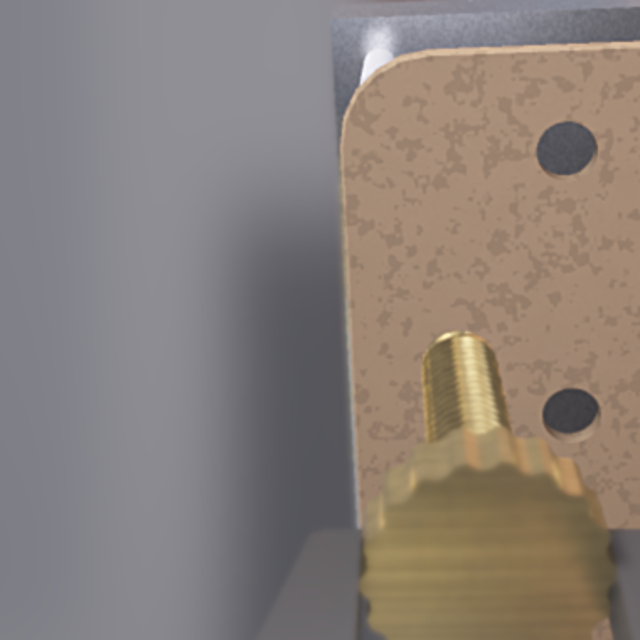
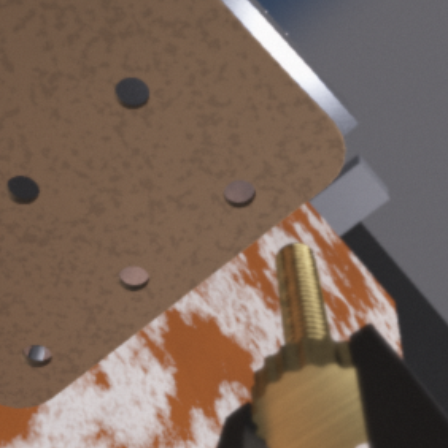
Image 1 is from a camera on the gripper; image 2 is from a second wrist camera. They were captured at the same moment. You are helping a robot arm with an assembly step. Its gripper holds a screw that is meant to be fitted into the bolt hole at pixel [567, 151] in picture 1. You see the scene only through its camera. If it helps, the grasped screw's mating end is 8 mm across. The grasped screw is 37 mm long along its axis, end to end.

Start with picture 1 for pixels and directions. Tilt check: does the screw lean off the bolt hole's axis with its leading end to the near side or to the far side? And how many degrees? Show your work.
Leading end at (459, 365)
30 mm back along its center line: (481, 527)
If it were straight, that would be at (472, 522)
The difference has a component of 7.4 px to the far side
At about 11.52 px/mm, that's 7.4 / 11.52 = 0.6 mm
Its tail end leans asin(0.6 / 30) = 1° that way, so its leading end points to the near side
Final answer: Near side, 1°
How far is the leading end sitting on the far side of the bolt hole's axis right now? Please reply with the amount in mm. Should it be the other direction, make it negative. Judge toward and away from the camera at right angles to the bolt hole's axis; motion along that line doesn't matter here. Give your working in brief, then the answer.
Picture 1: leading end at (459, 365), bolt hole at (567, 151)
Picture 2: leading end at (294, 258), bolt hole at (239, 194)
Let g be the gap along the axis, d the offset away from picture 1's camera, and s the offset to the right in picture 1
s ≈ -18.8 mm
In picture 1 it looks 15.4 mm out along the axis: 0.28 g + 0.94 d + 0.18 s = 15.4
In picture 2 it looks 13.3 mm out along the axis: 0.51 g - 0.56 d + 0.65 s = 13.3
Solving: g = 54.2 mm, d = 3.8 mm
Final answer: 3.8
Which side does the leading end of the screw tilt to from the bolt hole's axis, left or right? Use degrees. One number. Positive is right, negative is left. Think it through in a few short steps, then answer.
Leading end at (459, 365)
30 mm back along its center line: (481, 527)
If it were straight, that would be at (472, 522)
The difference has a component of 7.4 px right
At about 12.53 px/mm, that's 7.4 / 12.53 = 0.6 mm
Its tail end leans asin(0.6 / 30) = 1° that way, so its leading end points left
Final answer: -1
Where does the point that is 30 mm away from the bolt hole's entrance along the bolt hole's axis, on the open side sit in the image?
(596, 214)
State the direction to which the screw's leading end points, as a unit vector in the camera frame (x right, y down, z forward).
[-0.02, -0.21, 0.98]
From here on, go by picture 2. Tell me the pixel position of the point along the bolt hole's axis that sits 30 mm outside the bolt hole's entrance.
(246, 260)
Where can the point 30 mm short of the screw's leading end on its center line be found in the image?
(314, 377)
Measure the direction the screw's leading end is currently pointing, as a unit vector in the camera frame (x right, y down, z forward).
[-0.06, -0.42, 0.90]
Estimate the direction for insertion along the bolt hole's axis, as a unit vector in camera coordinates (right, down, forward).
[-0.09, -0.42, 0.90]
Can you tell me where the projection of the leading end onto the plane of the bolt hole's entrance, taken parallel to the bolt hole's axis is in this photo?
(269, 136)
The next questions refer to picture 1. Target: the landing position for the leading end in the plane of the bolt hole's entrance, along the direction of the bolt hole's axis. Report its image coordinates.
(446, 208)
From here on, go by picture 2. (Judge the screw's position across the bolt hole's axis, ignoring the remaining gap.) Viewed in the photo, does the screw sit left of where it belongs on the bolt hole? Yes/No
No
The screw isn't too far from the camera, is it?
No, it isn't.
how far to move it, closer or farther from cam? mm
farther, 16.2 mm
